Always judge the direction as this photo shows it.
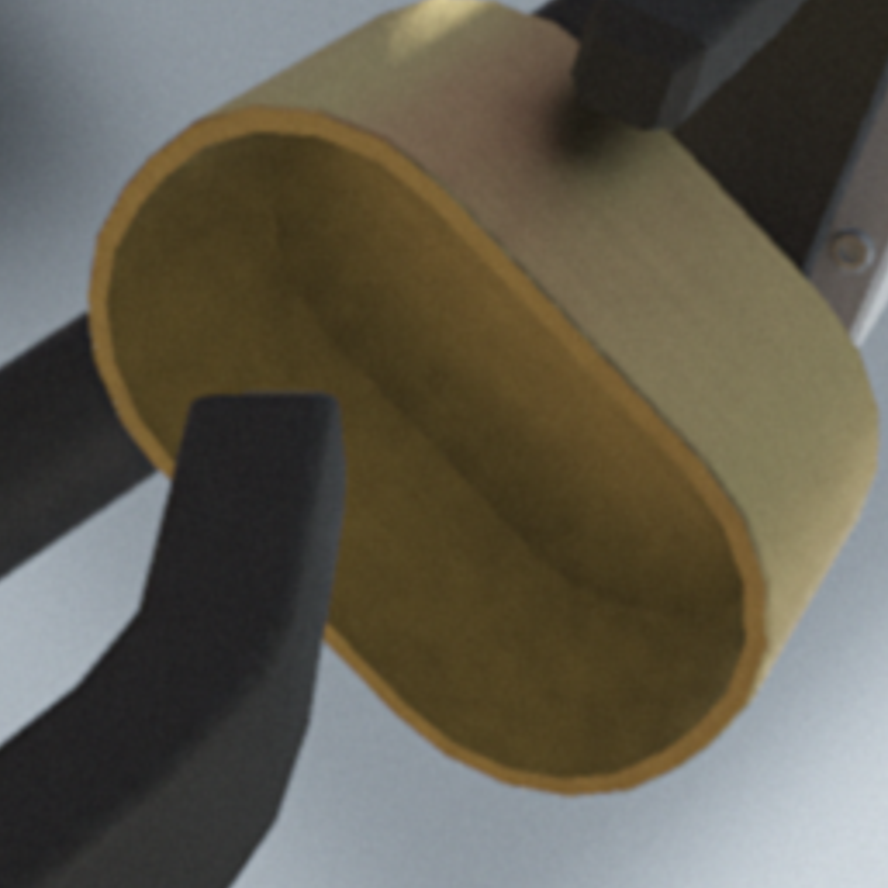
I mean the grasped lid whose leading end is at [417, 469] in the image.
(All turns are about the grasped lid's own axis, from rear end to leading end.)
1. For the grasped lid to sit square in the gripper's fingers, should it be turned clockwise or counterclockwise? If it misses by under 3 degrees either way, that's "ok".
Counterclockwise
